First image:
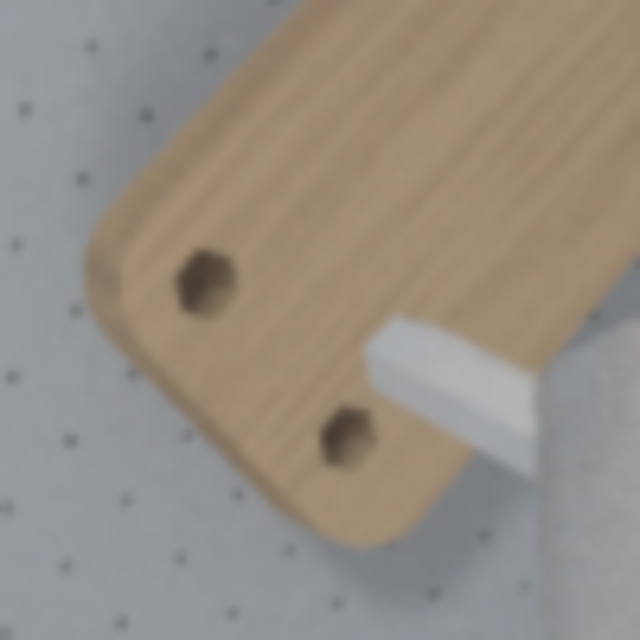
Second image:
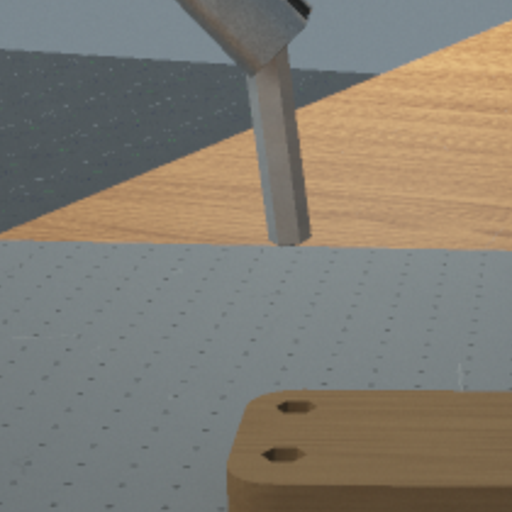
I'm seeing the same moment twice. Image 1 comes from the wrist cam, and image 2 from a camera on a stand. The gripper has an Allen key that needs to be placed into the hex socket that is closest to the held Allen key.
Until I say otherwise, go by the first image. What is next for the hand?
Tilt the Allen key's tail end 8 degrees up in the image, pivoting on its tip. Move the Allen key 2 mm up in the image and 3 mm closer to the camera. Then push it straight in.
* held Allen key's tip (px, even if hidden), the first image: (398, 354)
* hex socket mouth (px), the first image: (207, 284)
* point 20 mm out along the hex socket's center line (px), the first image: (298, 305)
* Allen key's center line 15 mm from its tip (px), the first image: (490, 402)
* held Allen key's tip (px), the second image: (290, 240)
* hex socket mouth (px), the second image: (296, 407)
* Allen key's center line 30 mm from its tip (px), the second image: (269, 85)
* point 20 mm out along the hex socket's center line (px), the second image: (294, 308)
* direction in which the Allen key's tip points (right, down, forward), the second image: [0.08, 0.92, 0.38]
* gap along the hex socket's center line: 34 mm
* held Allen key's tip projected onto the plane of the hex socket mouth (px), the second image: (293, 413)
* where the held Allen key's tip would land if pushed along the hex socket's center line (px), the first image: (228, 309)

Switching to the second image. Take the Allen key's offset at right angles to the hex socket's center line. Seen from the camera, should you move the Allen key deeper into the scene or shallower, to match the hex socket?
Deeper

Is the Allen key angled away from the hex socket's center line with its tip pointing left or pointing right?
right
